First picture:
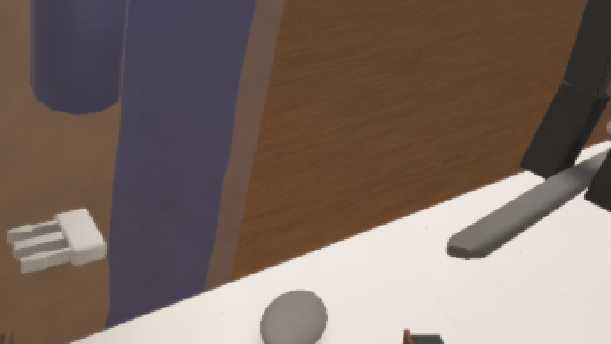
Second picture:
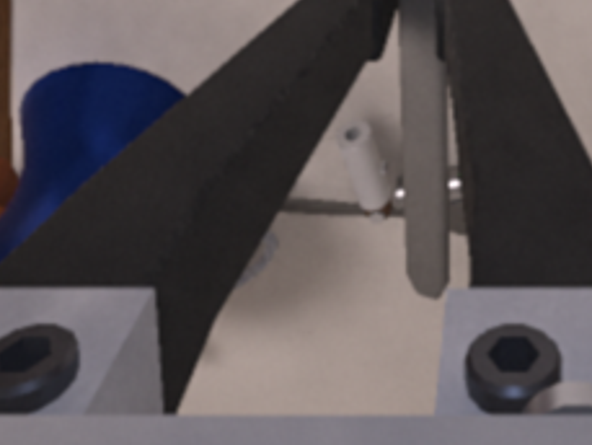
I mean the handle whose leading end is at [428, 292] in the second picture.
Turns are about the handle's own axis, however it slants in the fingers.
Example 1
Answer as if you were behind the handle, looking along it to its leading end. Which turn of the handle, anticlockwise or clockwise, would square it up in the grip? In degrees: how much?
anticlockwise, 21°

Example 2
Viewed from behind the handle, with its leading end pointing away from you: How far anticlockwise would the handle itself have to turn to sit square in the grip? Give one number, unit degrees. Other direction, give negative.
+21

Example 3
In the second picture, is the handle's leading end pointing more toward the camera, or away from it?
away
